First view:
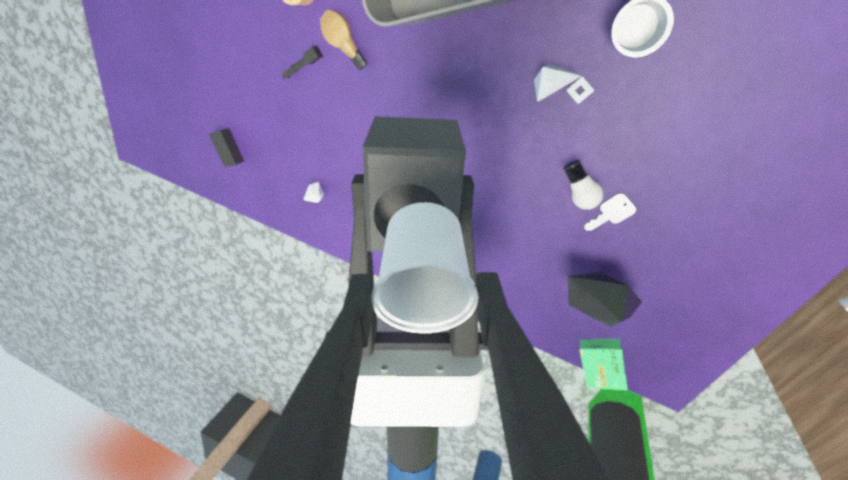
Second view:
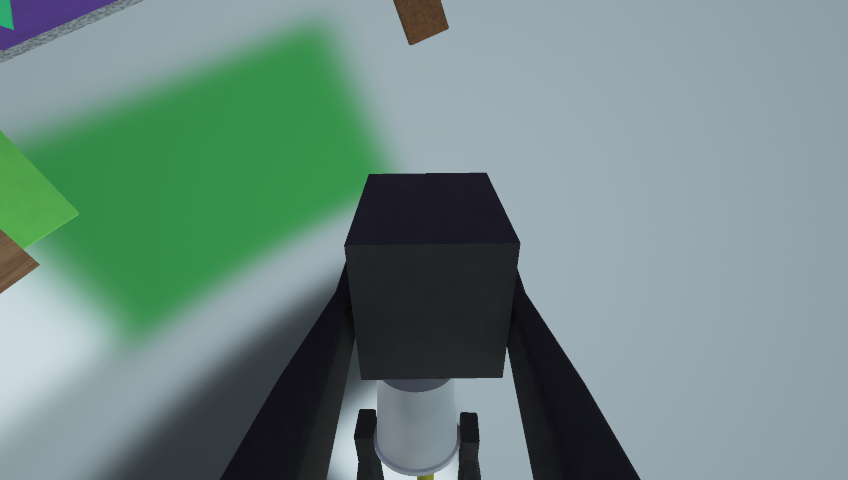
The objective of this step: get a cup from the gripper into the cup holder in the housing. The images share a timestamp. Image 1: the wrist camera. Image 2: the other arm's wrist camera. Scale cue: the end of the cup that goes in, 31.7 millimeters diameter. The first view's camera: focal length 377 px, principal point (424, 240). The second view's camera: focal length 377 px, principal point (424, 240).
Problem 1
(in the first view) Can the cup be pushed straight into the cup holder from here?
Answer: Not yet. Swing the cup's back end 9° closer to the camera, pivoting on its leading end. Move the cup 7 mm left and 3 mm farther from the camera. Then guide it straight in.
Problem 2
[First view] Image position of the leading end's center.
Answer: (424, 232)
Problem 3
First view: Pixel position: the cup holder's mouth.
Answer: (409, 217)
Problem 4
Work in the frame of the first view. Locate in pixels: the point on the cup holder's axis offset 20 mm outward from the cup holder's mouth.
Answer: (408, 239)
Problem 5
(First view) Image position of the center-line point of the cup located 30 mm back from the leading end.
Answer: (424, 284)
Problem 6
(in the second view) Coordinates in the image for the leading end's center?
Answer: (416, 364)
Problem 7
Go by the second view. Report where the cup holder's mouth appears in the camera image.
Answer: (433, 335)
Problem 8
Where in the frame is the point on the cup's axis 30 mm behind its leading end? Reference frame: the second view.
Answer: (417, 421)
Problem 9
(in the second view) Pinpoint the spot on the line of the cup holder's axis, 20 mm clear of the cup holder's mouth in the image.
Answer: (433, 373)
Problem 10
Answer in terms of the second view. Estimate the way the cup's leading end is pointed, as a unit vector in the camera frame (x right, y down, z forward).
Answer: [0.00, -0.94, -0.34]
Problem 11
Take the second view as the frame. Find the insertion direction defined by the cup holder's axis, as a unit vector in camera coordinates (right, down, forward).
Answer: [-0.01, -0.88, -0.48]
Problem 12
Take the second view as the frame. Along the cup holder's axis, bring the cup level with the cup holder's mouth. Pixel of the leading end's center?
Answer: (415, 330)
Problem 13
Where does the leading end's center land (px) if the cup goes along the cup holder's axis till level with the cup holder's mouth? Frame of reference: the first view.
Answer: (423, 211)
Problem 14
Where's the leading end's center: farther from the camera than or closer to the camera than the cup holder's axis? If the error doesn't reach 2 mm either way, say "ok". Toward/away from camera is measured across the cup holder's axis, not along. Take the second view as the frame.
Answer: farther
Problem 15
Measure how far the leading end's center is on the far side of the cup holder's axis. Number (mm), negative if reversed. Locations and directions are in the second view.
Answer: 3
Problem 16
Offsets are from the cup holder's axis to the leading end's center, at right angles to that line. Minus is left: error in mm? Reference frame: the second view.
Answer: -7 mm
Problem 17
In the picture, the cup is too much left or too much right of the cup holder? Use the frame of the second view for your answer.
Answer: Too much left
